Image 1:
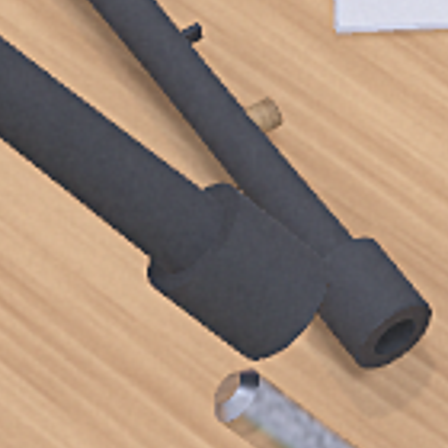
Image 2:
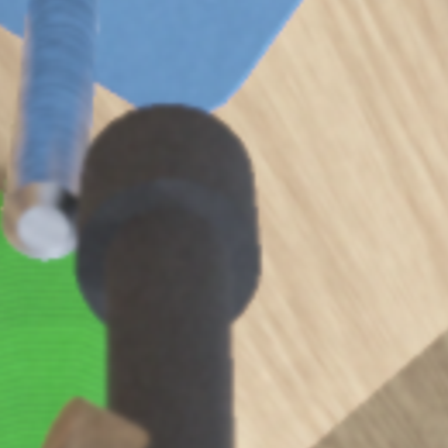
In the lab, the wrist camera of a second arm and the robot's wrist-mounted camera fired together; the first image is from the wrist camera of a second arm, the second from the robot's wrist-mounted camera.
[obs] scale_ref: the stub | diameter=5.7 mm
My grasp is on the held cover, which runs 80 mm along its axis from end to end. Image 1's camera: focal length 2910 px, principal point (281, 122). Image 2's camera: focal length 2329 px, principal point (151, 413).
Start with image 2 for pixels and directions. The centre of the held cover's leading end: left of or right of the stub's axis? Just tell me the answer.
right

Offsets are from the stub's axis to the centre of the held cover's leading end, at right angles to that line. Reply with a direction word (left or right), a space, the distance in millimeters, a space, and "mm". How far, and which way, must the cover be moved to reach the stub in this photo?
left 8.0 mm

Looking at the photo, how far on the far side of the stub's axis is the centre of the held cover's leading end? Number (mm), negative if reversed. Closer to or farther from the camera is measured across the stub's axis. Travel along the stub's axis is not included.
-3.8

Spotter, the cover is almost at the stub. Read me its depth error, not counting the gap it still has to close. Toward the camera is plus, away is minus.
+3.8 mm
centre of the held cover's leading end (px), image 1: (284, 307)
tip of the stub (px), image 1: (227, 388)
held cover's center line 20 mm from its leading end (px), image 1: (127, 185)
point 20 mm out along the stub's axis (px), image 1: (67, 268)
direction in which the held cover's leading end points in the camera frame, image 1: [0.69, 0.56, 0.46]
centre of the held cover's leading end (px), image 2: (167, 182)
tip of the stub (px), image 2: (43, 229)
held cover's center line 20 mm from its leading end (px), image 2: (169, 329)
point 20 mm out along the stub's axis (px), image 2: (29, 380)
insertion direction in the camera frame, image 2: [0.00, -0.51, 0.86]
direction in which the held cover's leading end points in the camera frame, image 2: [0.00, -0.51, 0.86]
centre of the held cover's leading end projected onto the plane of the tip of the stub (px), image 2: (167, 181)
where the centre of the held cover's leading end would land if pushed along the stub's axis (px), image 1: (285, 308)

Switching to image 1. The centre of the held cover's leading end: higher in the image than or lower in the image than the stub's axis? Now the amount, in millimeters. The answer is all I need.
8.9 mm higher

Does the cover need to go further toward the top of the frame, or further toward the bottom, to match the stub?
Further toward the bottom
